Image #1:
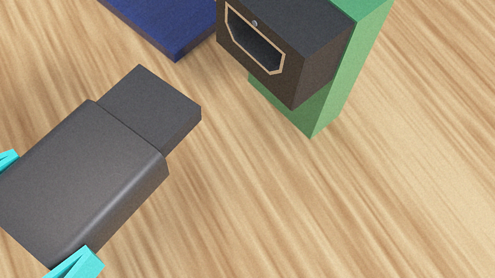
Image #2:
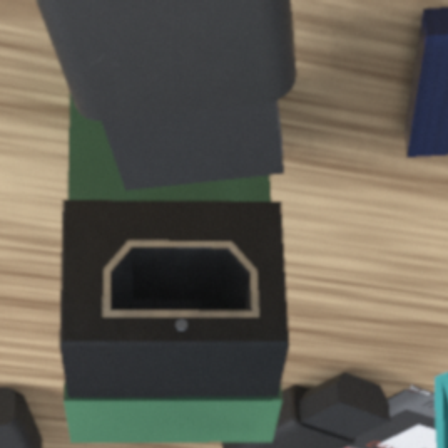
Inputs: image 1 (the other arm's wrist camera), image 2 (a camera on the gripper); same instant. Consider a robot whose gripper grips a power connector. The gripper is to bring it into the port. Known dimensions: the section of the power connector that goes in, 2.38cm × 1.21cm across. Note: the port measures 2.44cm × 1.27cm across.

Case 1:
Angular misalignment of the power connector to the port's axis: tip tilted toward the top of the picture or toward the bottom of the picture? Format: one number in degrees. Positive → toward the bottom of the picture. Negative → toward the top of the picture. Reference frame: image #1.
-9
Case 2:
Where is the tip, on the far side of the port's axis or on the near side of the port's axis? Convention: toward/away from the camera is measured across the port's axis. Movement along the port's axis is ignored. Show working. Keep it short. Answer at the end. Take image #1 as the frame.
Image #1: tip at (171, 95), port at (252, 42)
Image #2: tip at (203, 149), port at (180, 278)
Let g be the gap along the axis, d the offset away from image #1's camera, and s the offset downward in image #1
s ≈ -0.7 mm
In image #1 it looks 29.0 mm out along the axis: 0.88 g + 0.47 d = 29.0
In image #2 it looks 19.1 mm out along the axis: 0.52 g + 0.76 d + 0.38 s = 19.1
Solving: g = 30.5 mm, d = 4.6 mm
So: Far side
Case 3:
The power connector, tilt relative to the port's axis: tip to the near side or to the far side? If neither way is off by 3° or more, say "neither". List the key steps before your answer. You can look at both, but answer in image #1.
If it were straight, the power connector would be seen about 74° from end-on
It's seen about 69° from end-on
Its rear end leans 74 - 69 = 5° to the near side, so its tip points to the far side
So: Far side
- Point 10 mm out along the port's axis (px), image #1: (229, 59)
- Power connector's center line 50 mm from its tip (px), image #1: (41, 222)
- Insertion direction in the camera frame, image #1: [0.74, -0.58, 0.35]
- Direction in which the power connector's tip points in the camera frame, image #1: [0.60, -0.69, 0.40]
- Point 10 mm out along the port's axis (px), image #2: (181, 246)
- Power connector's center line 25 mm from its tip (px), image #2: (175, 28)
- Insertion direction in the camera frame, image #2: [-0.06, 0.35, 0.94]
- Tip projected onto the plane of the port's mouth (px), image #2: (196, 260)
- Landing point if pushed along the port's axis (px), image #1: (246, 44)
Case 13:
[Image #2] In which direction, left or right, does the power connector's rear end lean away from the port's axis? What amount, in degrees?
Left, 11°
